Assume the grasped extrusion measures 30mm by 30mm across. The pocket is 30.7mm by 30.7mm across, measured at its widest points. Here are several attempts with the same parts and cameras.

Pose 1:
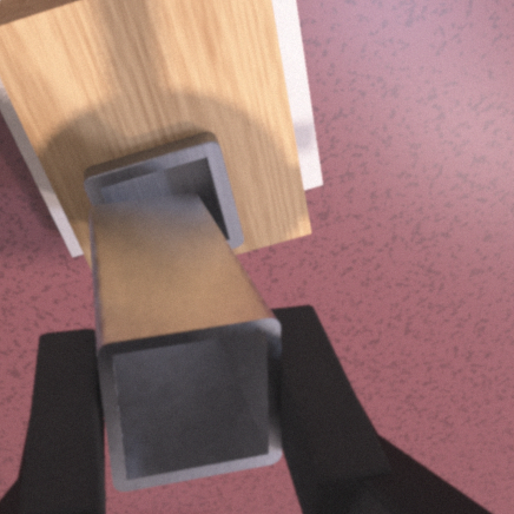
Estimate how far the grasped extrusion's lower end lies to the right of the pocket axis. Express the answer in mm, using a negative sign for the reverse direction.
-7.0
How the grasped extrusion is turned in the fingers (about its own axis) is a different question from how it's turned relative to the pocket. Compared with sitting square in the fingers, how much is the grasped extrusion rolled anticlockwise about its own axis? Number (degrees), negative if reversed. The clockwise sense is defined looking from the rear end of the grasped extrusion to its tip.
0

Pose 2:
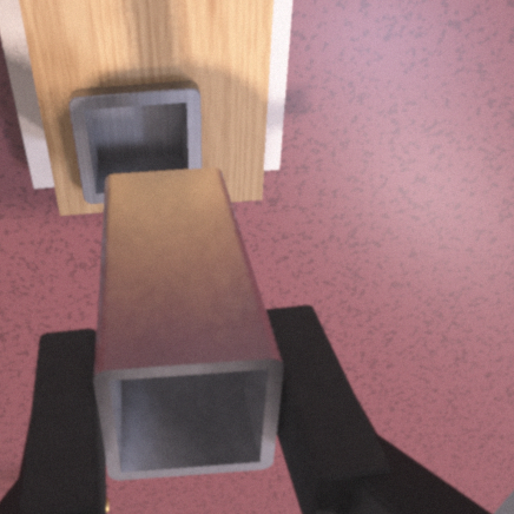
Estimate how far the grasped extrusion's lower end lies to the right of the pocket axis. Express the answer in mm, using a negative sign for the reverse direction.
5.9
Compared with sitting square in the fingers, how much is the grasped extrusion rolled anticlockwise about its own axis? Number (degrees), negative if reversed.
0

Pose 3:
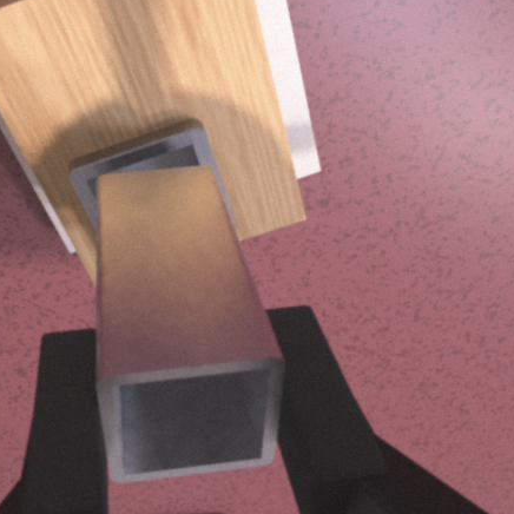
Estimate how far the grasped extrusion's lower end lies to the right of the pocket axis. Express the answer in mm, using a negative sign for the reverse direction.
-0.4
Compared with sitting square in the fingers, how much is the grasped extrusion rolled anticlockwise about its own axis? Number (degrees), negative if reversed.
0

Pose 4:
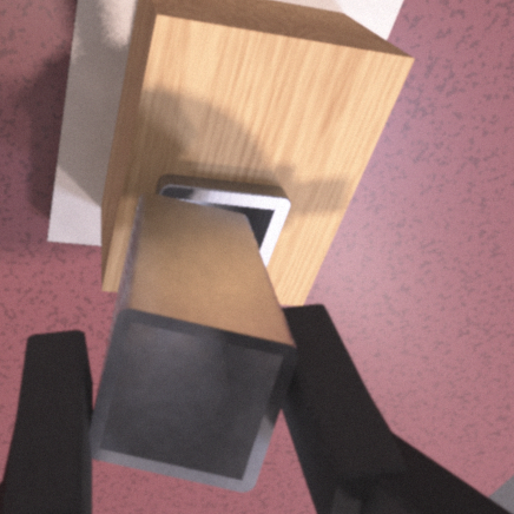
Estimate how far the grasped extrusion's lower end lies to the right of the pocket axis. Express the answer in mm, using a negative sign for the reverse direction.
-9.0
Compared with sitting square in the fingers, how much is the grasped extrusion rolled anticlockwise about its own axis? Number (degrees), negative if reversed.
-17

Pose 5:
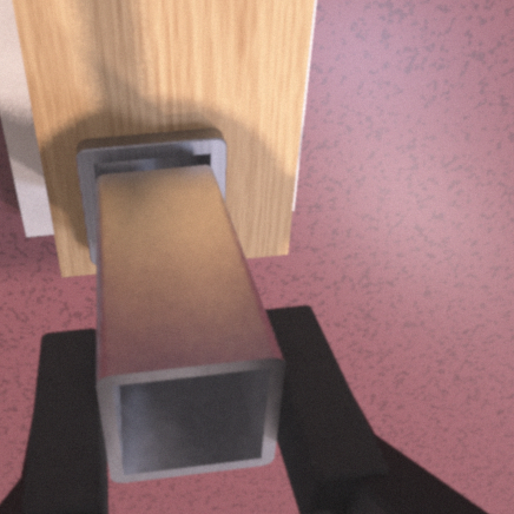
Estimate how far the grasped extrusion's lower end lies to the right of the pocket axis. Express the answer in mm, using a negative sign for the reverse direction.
0.0
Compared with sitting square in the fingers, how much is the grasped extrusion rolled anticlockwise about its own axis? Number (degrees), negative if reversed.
0

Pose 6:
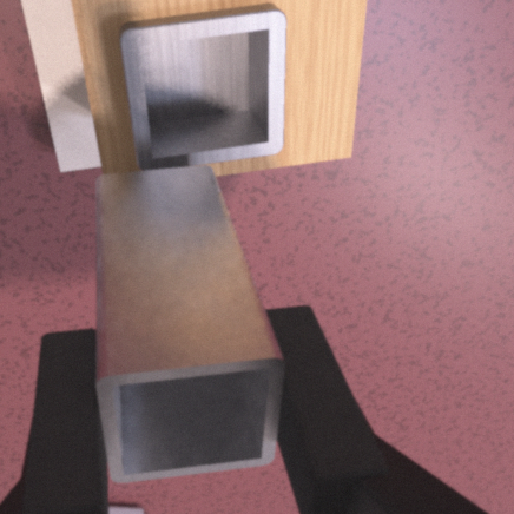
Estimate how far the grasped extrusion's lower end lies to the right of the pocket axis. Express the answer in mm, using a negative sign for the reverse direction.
-20.8
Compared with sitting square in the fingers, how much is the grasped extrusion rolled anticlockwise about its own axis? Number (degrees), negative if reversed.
0

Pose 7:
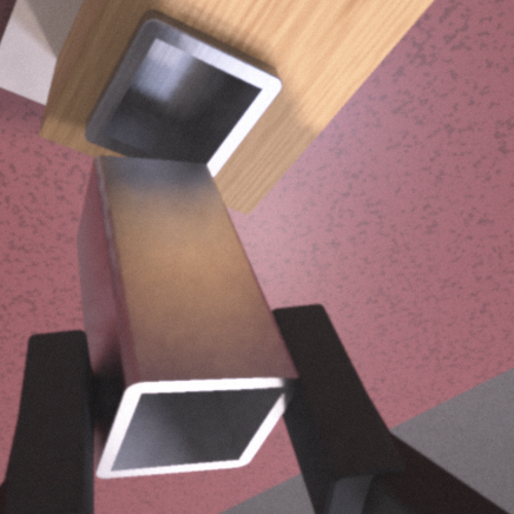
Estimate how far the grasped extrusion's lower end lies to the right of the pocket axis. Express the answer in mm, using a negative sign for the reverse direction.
-12.2
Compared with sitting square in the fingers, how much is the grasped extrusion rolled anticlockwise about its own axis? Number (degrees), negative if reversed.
-16

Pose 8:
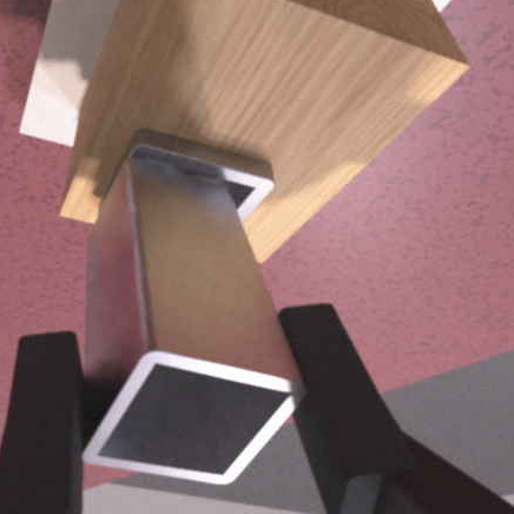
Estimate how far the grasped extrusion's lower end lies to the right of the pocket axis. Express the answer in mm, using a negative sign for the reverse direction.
-6.2
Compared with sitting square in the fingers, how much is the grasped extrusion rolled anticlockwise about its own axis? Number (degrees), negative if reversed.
-27
